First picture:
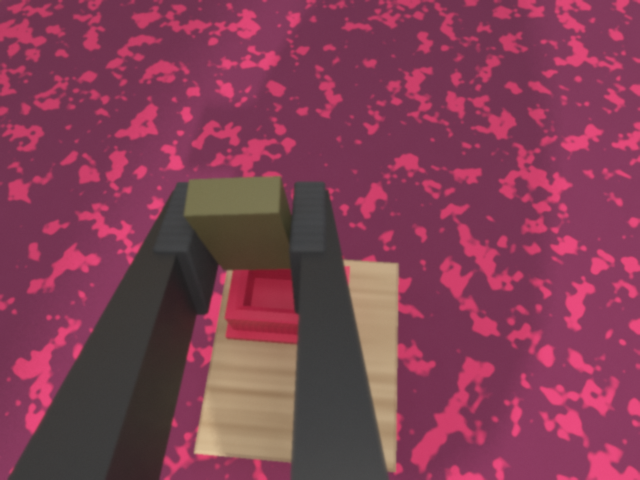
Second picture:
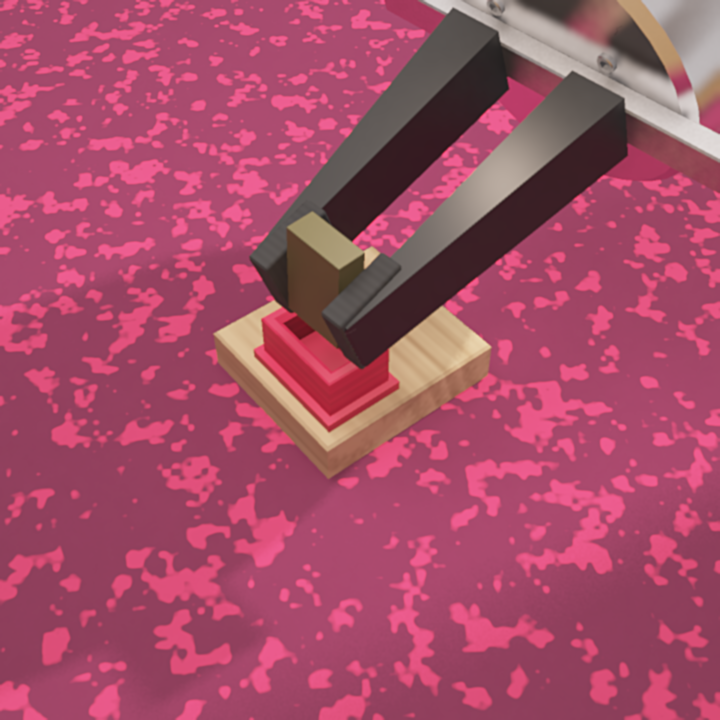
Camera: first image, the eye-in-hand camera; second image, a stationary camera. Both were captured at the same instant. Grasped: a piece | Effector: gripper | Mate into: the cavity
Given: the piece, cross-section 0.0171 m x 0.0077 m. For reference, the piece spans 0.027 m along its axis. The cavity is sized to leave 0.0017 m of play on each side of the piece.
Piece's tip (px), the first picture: (261, 254)
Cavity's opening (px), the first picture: (285, 285)
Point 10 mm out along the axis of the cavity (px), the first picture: (281, 271)
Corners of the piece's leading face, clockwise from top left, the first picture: (226, 240), (298, 238), (297, 268), (223, 270)
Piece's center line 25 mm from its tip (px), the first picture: (235, 200)
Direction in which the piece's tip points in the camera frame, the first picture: [0.07, 0.42, 0.90]
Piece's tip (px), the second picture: (324, 320)
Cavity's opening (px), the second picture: (324, 332)
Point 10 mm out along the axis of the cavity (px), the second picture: (323, 304)
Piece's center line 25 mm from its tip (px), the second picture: (325, 245)
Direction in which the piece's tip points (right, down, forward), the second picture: [-0.03, 0.63, 0.78]
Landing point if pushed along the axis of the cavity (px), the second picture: (325, 351)
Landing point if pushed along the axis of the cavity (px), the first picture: (267, 271)

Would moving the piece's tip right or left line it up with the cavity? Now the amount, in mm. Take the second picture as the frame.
Left, 0.2 mm

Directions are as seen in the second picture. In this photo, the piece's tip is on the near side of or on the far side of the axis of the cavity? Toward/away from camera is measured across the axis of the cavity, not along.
Near side

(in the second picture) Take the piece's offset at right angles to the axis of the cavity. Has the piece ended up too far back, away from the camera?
No

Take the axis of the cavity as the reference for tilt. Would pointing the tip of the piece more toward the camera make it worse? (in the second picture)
No

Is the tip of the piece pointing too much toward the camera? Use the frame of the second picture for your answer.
No

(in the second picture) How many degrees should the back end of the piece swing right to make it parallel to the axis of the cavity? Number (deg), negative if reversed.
-1.7

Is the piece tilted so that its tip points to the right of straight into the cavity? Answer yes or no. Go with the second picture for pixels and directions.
no

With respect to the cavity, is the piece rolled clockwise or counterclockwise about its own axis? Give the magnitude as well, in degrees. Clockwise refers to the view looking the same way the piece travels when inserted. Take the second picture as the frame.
Counterclockwise, 4.5°

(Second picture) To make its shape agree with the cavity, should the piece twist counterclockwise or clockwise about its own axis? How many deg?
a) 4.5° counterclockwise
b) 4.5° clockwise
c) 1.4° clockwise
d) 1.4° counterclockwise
b

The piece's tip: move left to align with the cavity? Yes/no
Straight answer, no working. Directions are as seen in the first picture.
No

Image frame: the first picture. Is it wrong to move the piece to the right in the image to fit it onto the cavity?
No
